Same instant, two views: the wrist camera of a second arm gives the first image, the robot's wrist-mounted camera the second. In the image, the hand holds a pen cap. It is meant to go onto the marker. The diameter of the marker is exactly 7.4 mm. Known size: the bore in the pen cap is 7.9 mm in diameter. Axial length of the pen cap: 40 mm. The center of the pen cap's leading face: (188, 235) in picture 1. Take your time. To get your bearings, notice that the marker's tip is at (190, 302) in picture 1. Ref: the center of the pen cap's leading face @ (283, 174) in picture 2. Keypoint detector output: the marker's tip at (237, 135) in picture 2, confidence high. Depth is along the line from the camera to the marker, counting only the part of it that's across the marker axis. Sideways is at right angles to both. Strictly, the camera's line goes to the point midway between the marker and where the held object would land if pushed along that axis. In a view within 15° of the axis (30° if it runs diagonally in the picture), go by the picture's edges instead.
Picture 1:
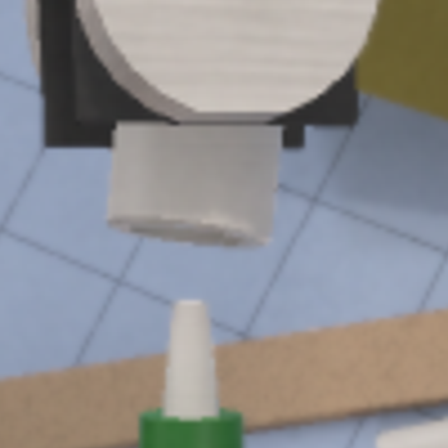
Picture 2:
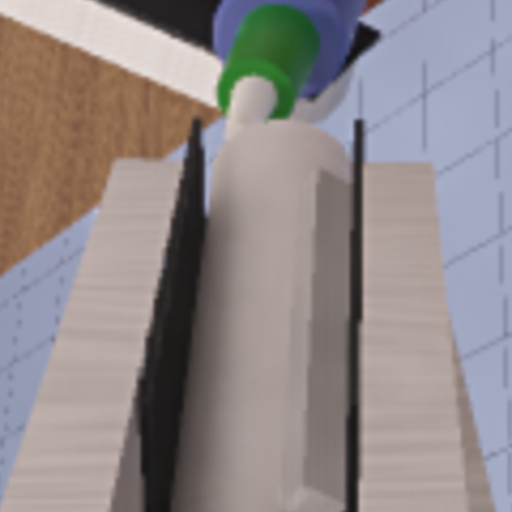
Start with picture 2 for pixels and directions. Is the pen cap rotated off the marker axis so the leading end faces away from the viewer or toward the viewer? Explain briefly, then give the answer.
Leading end at (283, 174)
30 mm back along its center line: (262, 462)
If it were straight, that would be at (198, 403)
The difference has a component of 36.7 px away from the viewer
At about 12.83 px/mm, that's 36.7 / 12.83 = 2.9 mm
Its rear end leans asin(2.9 / 30) = 6° that way, so its leading end points toward the viewer
So: Toward
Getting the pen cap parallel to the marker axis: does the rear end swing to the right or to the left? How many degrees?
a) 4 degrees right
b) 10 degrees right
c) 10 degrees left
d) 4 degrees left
c
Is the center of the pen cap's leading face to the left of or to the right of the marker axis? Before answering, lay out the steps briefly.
Leading end at (283, 174), marker at (237, 135)
Gap along the axis ≈ 4.0 mm
Pushed straight on, it lands at (292, 150)
Its miss has a component of 56.0 px to the right
Scale that way ≈ 12.71 px/mm
Offset = 56.0 / 12.71 = 4.4 mm
So: Right
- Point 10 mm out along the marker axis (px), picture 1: (188, 141)
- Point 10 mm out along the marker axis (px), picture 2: (211, 197)
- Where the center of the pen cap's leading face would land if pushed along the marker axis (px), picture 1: (188, 296)
